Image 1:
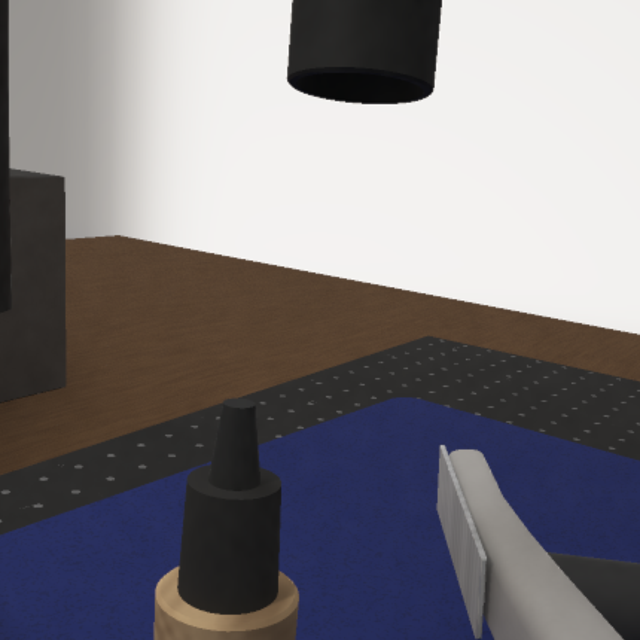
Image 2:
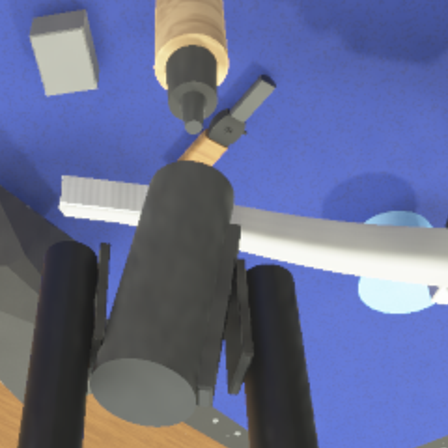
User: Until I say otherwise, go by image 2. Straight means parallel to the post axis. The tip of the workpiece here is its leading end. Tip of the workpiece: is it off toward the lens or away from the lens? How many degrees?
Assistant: Away from the lens, 2°
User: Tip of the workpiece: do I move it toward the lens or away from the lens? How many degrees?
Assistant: Toward the lens, 2°
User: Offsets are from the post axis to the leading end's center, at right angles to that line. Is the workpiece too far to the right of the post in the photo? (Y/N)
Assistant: N
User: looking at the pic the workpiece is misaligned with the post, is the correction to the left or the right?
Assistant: to the right
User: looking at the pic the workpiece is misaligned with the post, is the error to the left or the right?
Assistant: to the left
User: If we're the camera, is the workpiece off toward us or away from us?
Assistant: toward us
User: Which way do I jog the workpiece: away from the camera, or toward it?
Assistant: away
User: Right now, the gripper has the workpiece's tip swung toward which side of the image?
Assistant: Right
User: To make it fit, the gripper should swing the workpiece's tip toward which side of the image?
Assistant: Left
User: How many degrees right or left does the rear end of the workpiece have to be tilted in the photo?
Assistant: 10° right.
